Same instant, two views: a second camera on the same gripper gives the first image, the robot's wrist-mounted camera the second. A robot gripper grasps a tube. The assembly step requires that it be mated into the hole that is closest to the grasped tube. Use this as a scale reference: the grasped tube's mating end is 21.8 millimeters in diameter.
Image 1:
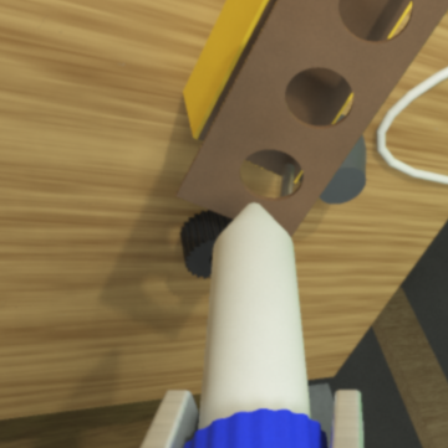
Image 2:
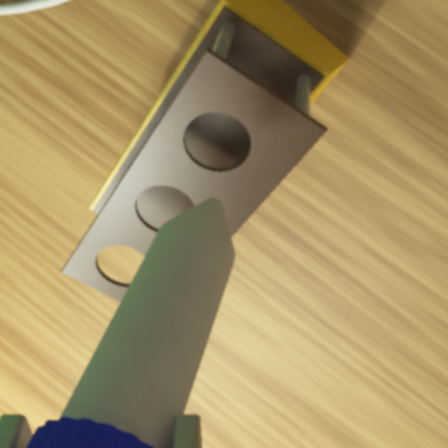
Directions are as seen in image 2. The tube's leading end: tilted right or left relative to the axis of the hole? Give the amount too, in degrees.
Right, 6 degrees
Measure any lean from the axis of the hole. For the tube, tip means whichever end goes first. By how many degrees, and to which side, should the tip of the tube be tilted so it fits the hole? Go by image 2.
6° to the left
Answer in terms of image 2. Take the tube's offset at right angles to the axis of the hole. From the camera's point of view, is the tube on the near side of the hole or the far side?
The far side.
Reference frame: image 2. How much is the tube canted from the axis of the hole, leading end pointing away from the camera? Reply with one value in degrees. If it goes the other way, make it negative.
-2
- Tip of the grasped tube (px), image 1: (253, 210)
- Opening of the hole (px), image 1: (271, 176)
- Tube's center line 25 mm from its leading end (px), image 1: (254, 264)
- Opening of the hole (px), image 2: (217, 143)
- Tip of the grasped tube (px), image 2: (213, 205)
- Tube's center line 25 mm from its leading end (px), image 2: (189, 262)
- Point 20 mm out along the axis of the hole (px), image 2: (208, 176)
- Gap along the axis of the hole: 26.7 mm
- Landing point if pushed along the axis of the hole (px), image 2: (224, 157)
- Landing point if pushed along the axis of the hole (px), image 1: (262, 163)
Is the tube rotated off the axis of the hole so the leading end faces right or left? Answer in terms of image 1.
Left
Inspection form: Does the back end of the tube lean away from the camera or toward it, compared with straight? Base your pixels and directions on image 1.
The back end leans 2° toward the camera.
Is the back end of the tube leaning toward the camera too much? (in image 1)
Yes
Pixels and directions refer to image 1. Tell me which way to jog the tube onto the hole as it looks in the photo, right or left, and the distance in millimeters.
Right, 3.9 millimeters
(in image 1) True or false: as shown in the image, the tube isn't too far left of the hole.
False
